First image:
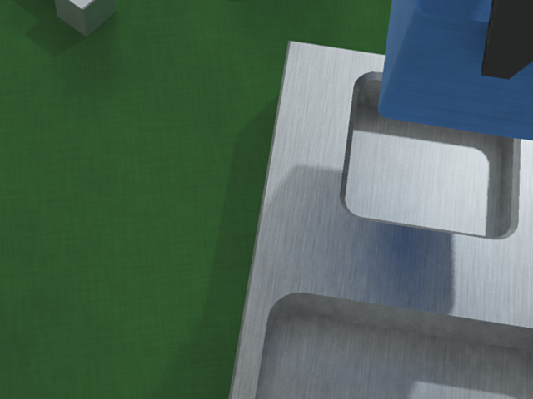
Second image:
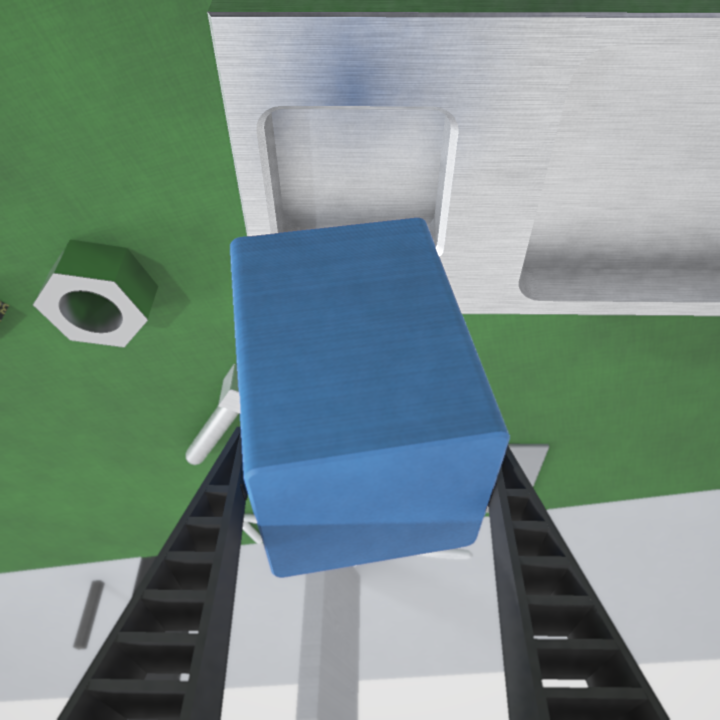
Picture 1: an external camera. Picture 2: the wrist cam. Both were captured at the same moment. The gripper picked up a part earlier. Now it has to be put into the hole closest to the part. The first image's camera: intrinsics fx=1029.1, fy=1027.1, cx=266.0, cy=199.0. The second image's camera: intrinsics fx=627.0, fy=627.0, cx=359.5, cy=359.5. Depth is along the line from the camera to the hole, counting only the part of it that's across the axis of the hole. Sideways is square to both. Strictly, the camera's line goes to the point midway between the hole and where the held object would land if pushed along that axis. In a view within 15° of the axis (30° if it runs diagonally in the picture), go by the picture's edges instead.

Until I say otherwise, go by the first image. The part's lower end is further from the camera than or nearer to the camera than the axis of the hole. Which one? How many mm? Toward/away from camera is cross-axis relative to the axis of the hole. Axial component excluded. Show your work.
The first image: leading end at x=466, y=56, hole at x=433, y=152
The second image: leading end at x=333, y=297, hole at x=357, y=194
Let g be the gap along the axis, d the offset away from the first image's camera, and s the offset to the right in the first image
s ≈ -1.3 mm
In the first image it looks 29.5 mm out along the axis: 0.54 g + 0.84 d = 29.5
In the second image it looks 26.5 mm out along the axis: 0.58 g - 0.17 d - 0.8 s = 26.5
Solving: g = 45.6 mm, d = 5.8 mm
Final answer: further, 5.8 mm

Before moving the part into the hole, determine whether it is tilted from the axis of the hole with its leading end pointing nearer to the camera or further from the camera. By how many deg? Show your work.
If it were straight, the part would be seen about 38° from end-on
It's seen about 28° from end-on
Its rear end leans 38 - 28 = 10° nearer to the camera, so its leading end points further from the camera
Final answer: further, 10°

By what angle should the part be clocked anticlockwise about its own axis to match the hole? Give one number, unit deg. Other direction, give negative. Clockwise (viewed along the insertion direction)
0

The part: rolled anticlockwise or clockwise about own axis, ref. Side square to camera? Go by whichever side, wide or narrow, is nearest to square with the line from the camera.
anticlockwise
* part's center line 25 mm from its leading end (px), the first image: x=486, y=16
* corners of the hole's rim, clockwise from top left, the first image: x=360, y=74, x=516, y=97, x=511, y=237, x=344, y=211
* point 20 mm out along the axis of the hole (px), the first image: x=446, y=119
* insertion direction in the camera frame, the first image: [-0.06, 0.47, 0.88]
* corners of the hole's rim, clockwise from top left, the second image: x=260, y=112, x=453, y=113, x=436, y=261, x=280, y=259
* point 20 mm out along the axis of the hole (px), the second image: x=356, y=235
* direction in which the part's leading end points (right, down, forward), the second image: [-0.17, -0.75, 0.64]
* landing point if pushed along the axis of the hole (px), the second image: x=339, y=194
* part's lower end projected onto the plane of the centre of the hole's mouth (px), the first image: x=434, y=137

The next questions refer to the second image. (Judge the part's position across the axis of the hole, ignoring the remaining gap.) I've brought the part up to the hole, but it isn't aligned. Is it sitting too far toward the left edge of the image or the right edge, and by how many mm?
The left edge, 5.6 mm

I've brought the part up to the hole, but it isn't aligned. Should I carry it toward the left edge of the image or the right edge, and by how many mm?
The right edge, 5.6 mm
